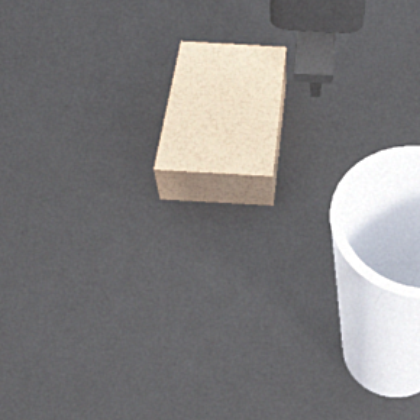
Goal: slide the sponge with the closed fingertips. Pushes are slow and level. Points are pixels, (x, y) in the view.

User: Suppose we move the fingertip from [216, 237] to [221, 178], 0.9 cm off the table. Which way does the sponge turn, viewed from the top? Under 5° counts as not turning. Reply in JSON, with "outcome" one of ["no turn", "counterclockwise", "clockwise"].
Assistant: {"outcome": "no turn"}
